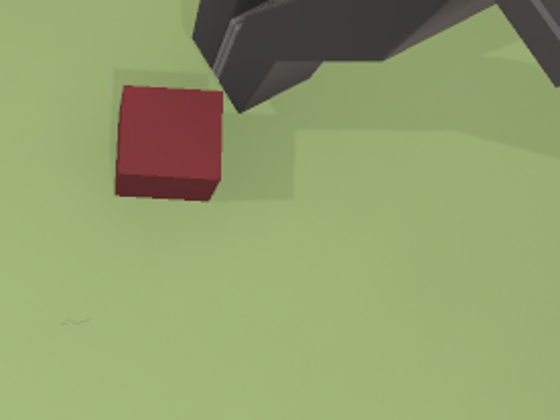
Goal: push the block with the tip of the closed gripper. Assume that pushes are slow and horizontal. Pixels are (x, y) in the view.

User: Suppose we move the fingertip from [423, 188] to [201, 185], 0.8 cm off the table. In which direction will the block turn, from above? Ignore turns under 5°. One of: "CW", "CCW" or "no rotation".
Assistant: CW
